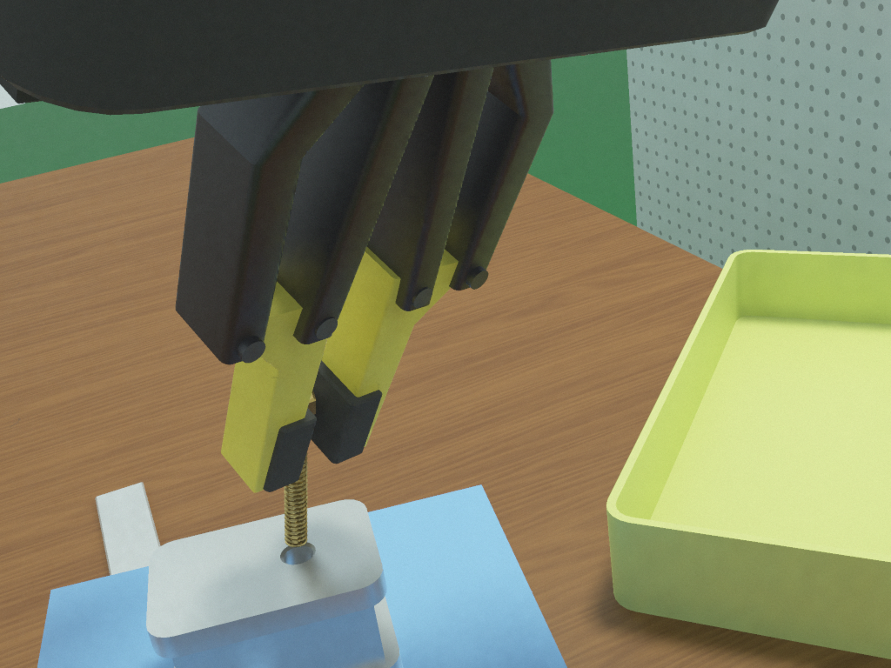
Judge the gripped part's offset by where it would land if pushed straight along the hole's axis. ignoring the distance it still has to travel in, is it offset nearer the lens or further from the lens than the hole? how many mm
further from the lens, 4 mm
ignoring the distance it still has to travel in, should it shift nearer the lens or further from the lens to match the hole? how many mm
nearer the lens, 4 mm
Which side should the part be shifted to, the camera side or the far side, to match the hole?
The camera side, 4 mm.
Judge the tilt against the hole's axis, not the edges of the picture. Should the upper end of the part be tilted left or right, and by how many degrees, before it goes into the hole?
Left, 11 degrees
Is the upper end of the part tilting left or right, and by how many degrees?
Right, 11 degrees
